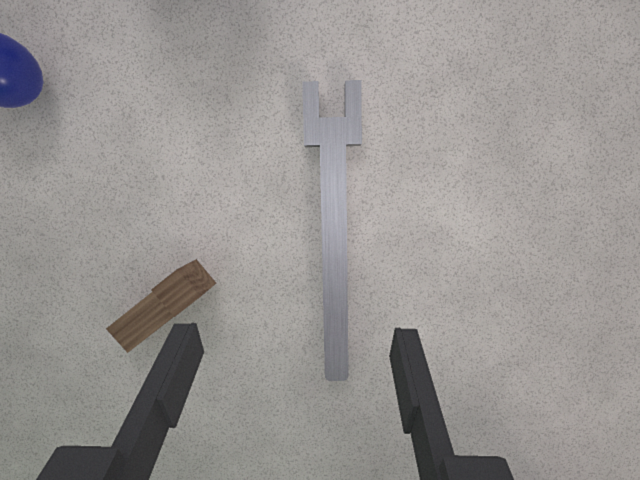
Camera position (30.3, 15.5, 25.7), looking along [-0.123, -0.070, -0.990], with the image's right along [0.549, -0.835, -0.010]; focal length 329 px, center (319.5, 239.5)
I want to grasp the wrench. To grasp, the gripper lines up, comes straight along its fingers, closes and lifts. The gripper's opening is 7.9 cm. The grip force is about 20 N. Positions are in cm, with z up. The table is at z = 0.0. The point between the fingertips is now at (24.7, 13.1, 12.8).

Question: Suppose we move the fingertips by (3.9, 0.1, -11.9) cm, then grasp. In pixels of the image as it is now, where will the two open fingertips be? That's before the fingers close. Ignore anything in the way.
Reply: (283, 227) and (387, 229)

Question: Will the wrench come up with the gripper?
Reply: Yes
